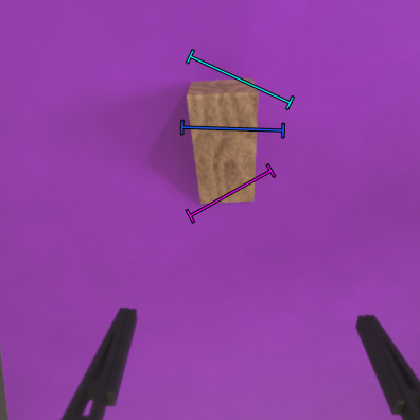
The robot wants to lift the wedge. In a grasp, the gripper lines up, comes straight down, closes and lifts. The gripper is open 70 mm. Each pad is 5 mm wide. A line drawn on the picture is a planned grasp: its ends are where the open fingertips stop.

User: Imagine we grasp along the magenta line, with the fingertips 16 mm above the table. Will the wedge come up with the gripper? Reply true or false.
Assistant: false
